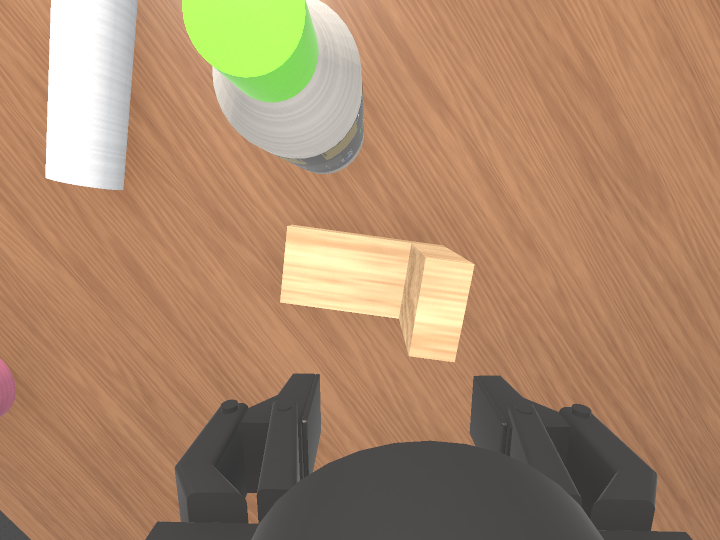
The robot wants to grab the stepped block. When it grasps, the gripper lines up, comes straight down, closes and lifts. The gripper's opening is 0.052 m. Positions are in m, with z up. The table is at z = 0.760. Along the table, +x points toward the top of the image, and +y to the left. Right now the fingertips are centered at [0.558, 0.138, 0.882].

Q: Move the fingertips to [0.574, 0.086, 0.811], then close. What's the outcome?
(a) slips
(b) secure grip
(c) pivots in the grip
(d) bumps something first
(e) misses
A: d

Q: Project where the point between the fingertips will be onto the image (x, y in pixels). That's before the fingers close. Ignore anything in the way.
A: [482, 302]

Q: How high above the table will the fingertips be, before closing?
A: 0.051 m

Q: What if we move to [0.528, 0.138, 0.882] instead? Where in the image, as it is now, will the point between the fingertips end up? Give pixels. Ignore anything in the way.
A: [393, 478]

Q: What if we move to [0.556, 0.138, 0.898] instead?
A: [399, 437]

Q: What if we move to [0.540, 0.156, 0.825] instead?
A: [351, 371]

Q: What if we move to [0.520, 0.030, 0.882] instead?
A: [693, 503]
